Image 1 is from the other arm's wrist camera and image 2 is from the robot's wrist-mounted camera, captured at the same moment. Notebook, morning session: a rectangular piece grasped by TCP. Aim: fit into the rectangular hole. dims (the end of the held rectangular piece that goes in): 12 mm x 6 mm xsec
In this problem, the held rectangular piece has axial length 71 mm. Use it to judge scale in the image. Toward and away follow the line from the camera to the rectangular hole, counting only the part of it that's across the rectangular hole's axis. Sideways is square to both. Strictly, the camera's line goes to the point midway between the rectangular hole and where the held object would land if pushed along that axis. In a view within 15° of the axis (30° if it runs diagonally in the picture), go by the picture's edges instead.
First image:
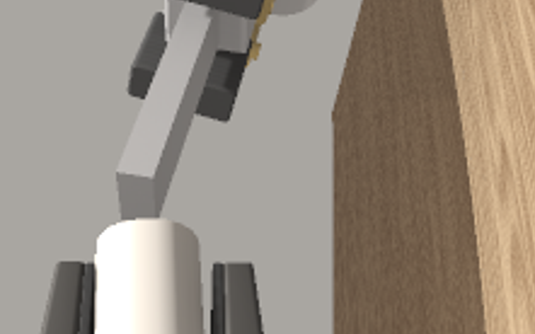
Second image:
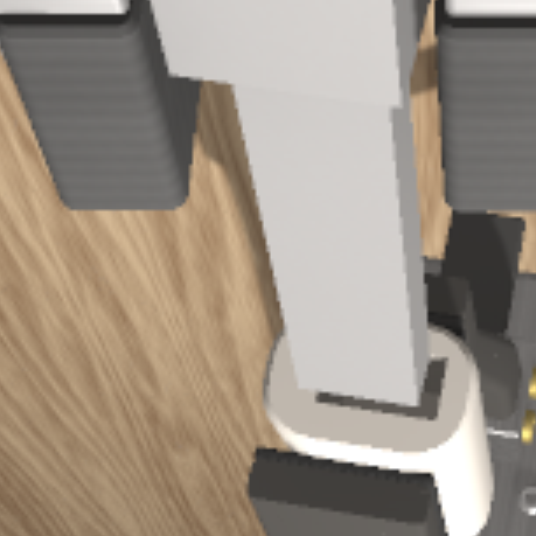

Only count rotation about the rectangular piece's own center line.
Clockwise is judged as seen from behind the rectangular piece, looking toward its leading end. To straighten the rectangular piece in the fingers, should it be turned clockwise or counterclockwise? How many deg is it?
counterclockwise, 10°
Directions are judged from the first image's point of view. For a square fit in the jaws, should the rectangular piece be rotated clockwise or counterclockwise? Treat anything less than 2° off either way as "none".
clockwise
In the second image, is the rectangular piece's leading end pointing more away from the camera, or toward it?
away
